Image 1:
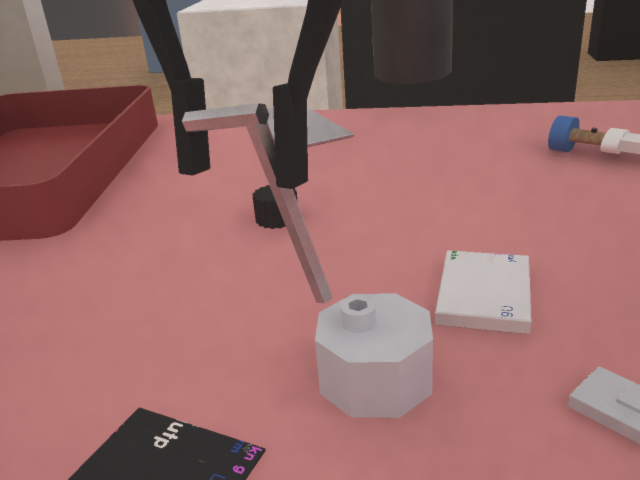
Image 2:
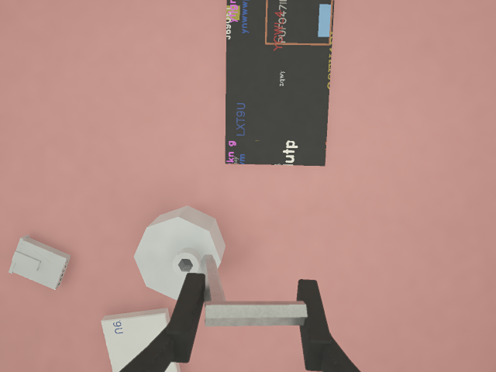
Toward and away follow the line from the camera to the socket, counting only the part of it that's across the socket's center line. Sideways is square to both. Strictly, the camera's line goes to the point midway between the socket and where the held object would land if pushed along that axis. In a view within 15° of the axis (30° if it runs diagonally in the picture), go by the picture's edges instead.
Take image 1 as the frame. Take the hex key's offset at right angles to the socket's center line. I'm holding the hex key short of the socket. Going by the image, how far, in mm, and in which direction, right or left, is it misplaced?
11.8 mm, left
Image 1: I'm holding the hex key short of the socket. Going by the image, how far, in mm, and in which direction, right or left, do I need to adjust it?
11.8 mm, right
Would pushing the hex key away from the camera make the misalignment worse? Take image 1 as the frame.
Yes
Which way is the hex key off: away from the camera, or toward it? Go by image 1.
away
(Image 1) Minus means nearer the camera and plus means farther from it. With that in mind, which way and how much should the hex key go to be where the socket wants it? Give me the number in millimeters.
-1.5 mm
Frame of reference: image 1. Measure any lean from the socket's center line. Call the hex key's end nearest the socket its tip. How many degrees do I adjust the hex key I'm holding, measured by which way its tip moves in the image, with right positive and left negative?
-13°
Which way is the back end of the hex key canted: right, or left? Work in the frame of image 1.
It's canted left.
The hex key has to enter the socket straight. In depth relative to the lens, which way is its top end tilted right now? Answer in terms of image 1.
Toward the lens
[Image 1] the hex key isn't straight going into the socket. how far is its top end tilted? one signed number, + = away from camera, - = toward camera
-4°
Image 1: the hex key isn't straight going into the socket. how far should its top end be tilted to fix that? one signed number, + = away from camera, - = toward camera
+4°
